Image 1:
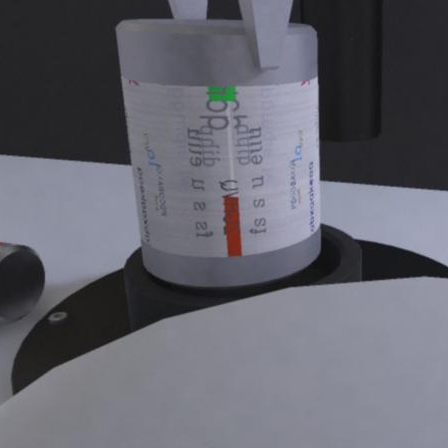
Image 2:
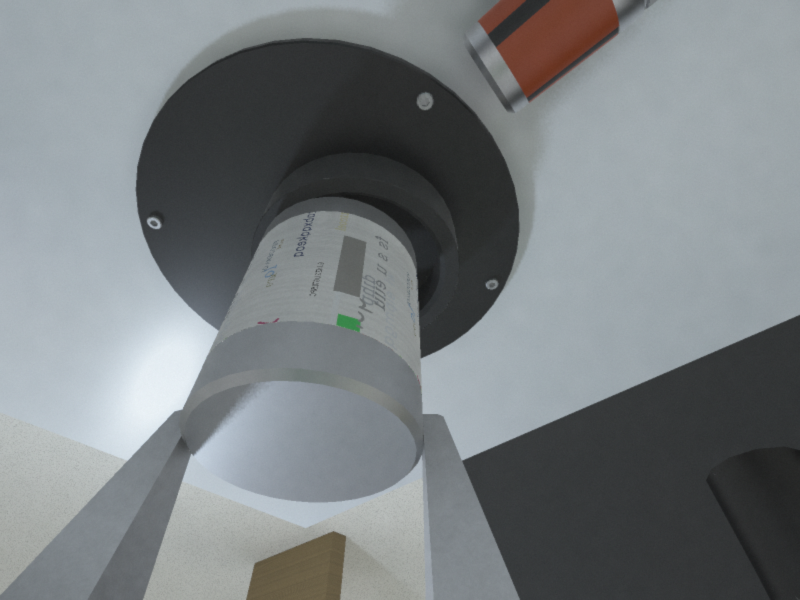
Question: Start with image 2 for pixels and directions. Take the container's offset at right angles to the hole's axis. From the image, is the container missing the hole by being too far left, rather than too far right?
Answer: Yes
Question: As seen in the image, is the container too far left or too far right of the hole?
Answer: Too far left
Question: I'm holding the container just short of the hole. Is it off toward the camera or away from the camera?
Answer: It's off toward the camera.
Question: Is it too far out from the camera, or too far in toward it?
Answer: Too far in toward the camera, 6.0 mm.
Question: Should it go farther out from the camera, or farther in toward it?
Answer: Farther out from the camera, 6.0 mm.
